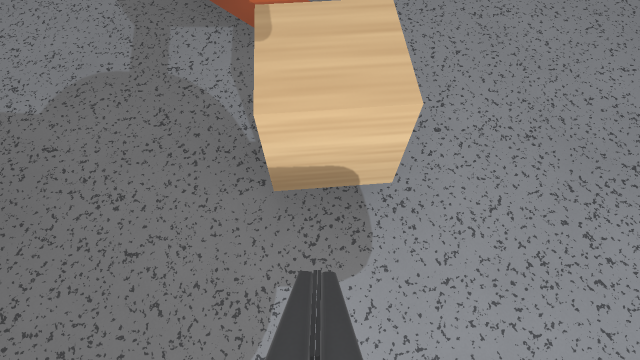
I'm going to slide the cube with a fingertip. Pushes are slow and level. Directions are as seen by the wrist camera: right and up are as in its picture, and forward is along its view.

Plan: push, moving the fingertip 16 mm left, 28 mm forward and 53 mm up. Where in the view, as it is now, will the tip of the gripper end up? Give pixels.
(274, 109)

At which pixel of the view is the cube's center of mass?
(329, 101)

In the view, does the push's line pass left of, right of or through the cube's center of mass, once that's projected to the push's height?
Left of it

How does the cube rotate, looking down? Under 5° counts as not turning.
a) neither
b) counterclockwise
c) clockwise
c

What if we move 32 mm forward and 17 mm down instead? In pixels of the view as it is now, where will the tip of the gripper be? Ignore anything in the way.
(317, 300)

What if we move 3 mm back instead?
(317, 284)
